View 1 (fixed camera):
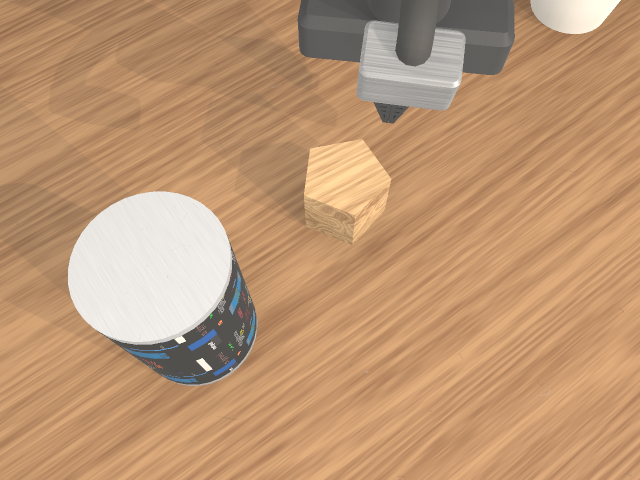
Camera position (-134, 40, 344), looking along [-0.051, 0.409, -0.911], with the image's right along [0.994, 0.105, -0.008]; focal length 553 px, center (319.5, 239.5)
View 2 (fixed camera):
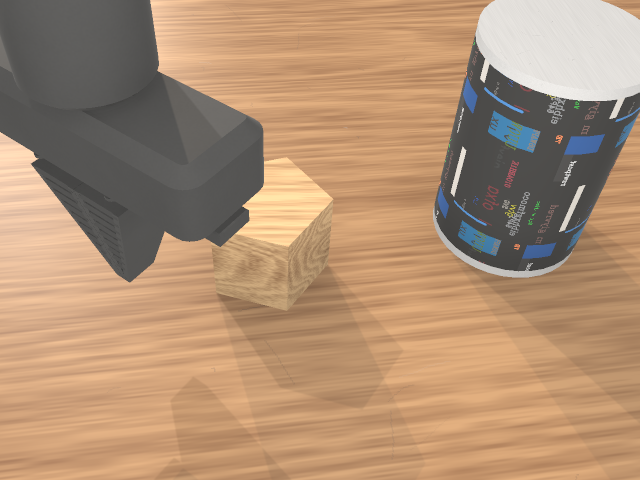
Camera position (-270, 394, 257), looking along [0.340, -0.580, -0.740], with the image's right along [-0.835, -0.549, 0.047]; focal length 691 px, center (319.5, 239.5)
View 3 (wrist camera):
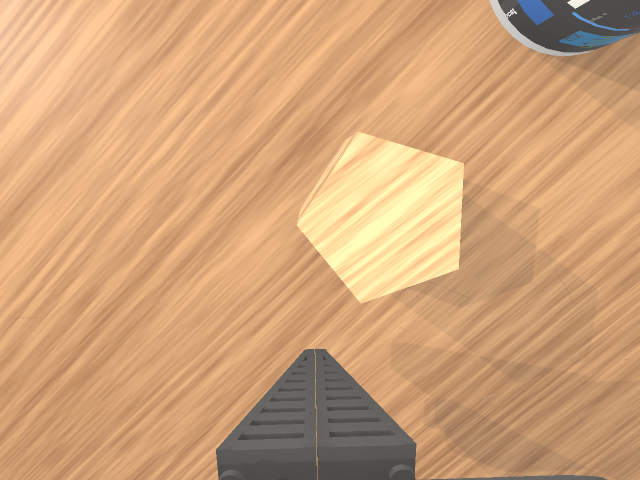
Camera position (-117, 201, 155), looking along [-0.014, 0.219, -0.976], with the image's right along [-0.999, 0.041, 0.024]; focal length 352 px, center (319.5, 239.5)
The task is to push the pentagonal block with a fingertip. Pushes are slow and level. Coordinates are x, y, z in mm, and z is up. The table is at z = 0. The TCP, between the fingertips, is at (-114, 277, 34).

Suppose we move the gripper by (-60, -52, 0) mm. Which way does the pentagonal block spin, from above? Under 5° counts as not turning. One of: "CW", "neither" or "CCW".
CCW

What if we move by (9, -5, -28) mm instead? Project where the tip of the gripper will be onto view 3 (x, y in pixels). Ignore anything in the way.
(295, 321)

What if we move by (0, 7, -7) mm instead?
(315, 370)
